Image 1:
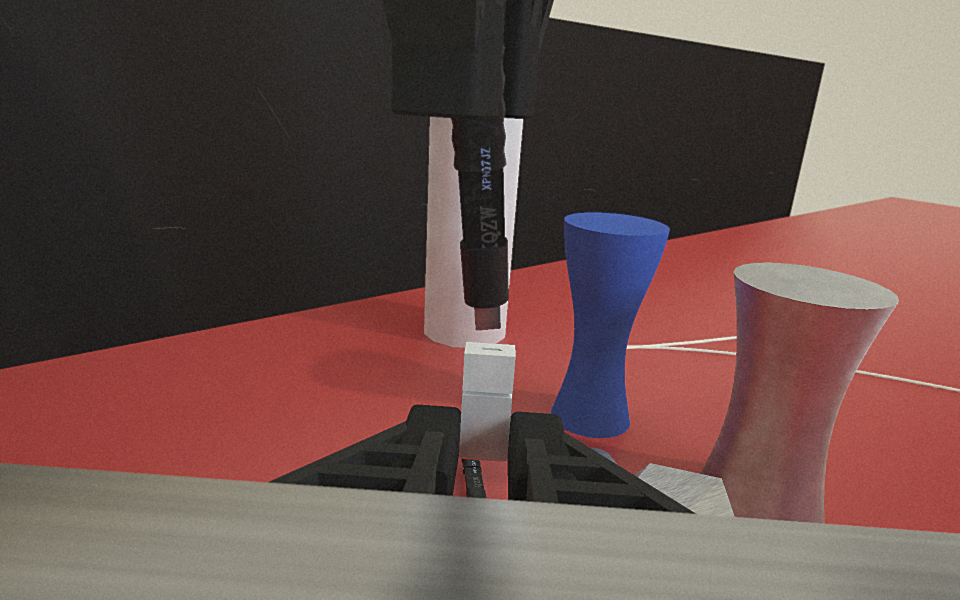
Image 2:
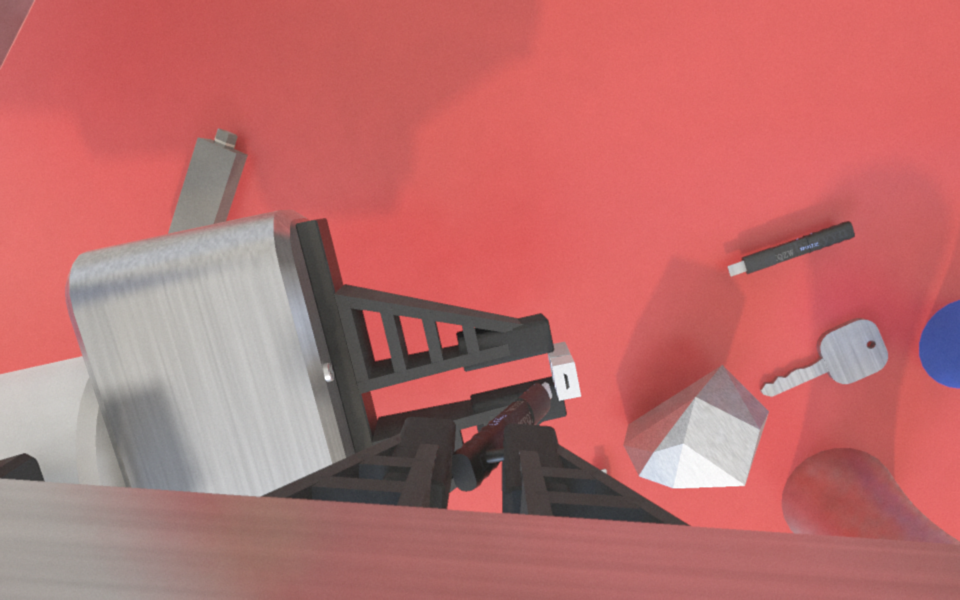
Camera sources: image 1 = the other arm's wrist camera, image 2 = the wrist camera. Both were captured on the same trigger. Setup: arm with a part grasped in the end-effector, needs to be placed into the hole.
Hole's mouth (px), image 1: [490, 349]
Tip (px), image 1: [488, 328]
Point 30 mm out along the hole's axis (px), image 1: [500, 197]
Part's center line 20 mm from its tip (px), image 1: [483, 239]
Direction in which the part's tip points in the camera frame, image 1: [0.04, 0.77, 0.64]
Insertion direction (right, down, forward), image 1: [-0.06, 0.95, 0.31]
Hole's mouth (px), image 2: [566, 381]
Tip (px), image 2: [548, 390]
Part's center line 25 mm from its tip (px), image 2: [515, 422]
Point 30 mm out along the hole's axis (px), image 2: [581, 422]
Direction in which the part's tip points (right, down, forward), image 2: [0.41, -0.16, 0.90]
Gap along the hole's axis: 6.4 mm
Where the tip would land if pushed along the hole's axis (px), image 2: [547, 382]
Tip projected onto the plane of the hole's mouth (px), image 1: [486, 359]
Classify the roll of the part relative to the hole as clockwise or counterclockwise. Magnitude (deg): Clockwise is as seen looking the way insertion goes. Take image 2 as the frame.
7° counterclockwise
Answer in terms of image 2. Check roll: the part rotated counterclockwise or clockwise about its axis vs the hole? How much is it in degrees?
7° counterclockwise
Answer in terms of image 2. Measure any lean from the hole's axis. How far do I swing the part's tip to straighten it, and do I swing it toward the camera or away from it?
7°, toward the camera
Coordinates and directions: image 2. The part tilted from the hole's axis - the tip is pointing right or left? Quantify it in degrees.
21° right
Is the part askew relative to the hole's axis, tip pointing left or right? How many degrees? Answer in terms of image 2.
21° right
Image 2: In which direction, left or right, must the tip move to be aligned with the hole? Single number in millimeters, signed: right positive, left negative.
5.3
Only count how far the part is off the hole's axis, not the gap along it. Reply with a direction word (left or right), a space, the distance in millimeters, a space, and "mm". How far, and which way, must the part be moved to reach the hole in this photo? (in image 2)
right 5.3 mm
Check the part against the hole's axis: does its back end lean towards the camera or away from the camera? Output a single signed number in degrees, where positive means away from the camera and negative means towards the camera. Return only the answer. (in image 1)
-22
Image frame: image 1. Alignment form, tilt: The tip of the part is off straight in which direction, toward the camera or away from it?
The tip is off straight by 22° away from the camera.
